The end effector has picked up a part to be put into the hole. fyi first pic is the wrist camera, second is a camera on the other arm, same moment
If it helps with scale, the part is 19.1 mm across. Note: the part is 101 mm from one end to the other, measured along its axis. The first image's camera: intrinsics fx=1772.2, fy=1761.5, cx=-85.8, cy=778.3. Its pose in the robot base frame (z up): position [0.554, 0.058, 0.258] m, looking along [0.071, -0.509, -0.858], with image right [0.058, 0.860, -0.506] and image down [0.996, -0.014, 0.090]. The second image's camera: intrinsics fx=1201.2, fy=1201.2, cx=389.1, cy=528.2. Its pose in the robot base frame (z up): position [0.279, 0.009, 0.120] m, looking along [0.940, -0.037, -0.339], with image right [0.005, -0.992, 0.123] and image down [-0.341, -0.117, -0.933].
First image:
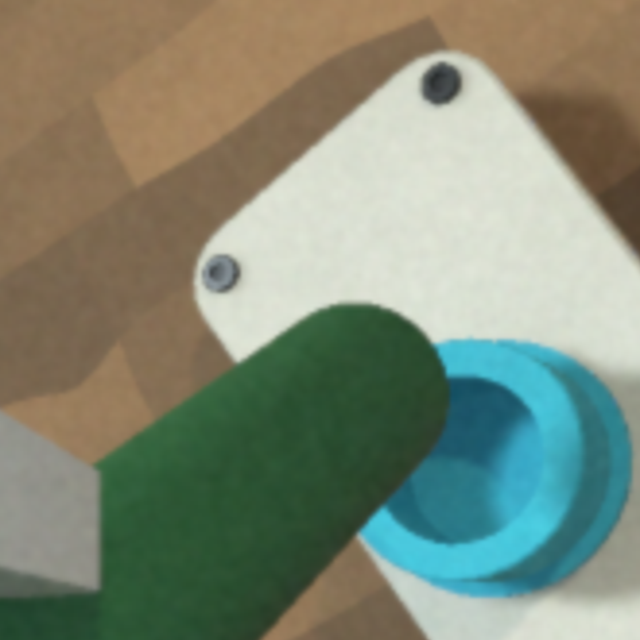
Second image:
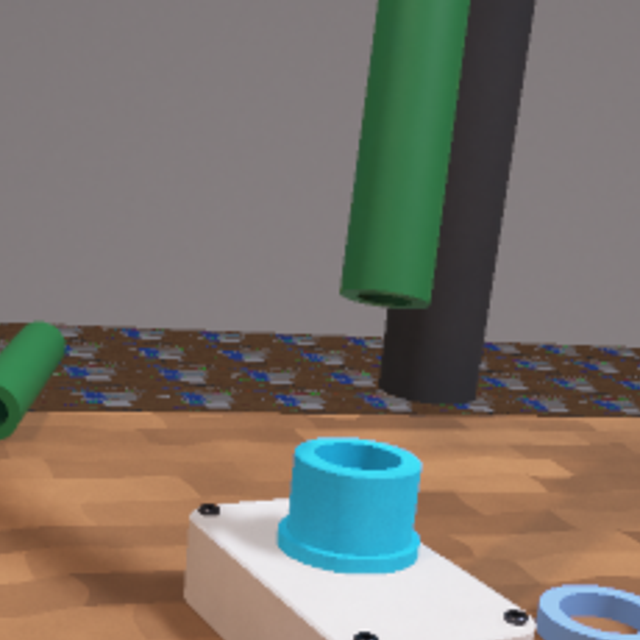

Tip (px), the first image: (353, 397)
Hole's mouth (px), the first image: (456, 460)
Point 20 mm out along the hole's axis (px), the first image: (411, 448)
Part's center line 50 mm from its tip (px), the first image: (177, 552)
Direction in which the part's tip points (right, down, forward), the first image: [0.47, -0.41, 0.78]
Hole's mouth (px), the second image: (358, 456)
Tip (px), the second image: (384, 299)
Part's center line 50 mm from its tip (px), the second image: (416, 61)
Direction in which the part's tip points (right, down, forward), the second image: [-0.13, 0.99, 0.01]
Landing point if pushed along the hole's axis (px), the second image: (364, 462)
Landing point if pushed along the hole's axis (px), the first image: (442, 426)
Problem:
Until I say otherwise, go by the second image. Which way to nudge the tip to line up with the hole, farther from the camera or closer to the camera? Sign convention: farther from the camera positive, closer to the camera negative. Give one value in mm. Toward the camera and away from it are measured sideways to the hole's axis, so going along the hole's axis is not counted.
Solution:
+4
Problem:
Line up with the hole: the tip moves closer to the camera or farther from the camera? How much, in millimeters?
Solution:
Farther, 4 mm
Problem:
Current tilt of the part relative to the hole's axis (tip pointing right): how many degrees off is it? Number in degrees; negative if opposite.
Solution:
-1
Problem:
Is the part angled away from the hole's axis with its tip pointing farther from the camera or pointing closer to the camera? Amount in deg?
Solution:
Closer, 19°
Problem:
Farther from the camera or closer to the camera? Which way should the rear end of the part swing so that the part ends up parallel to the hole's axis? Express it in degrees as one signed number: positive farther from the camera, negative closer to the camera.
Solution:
-19
